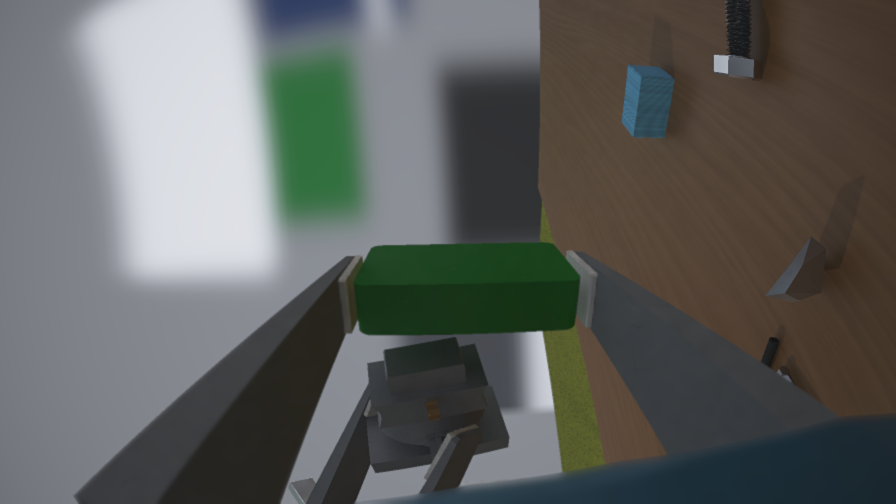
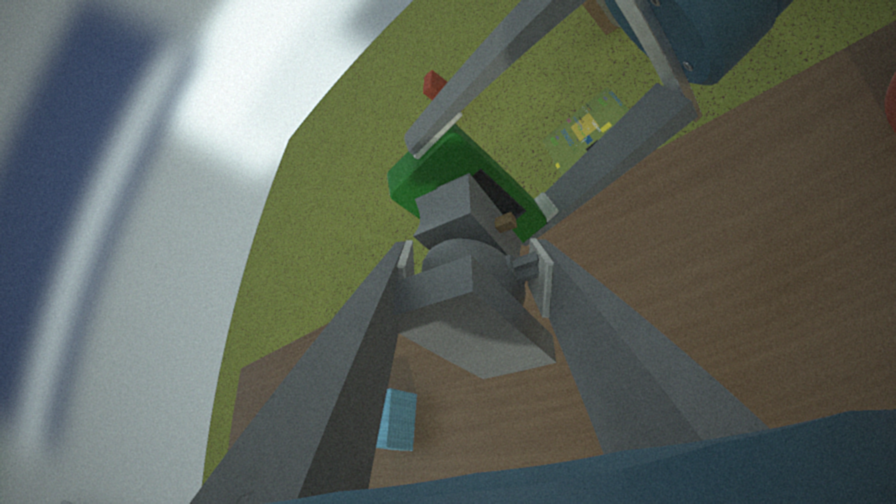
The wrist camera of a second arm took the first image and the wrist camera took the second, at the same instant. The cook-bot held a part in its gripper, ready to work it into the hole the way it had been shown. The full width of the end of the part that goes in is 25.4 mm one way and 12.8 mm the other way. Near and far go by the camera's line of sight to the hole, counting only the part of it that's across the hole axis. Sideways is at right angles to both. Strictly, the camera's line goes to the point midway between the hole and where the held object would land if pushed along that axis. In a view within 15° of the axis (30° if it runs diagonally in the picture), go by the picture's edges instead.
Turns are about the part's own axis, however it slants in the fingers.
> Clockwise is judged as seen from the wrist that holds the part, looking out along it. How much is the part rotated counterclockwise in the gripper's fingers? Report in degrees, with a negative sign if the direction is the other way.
31
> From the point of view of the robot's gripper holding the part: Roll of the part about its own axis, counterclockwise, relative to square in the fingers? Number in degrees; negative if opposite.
31
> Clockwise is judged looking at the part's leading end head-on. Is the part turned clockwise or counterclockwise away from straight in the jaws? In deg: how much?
Clockwise, 31°
